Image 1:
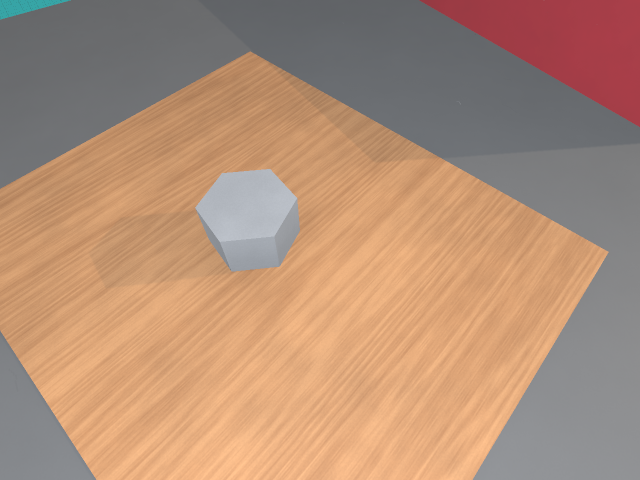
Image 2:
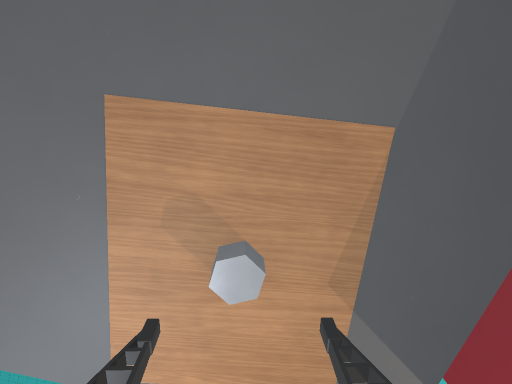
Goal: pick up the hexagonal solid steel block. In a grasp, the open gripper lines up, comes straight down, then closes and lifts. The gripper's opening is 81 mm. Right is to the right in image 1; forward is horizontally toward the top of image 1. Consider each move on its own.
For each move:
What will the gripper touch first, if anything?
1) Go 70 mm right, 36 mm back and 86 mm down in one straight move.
Nothing
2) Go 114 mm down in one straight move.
Nothing
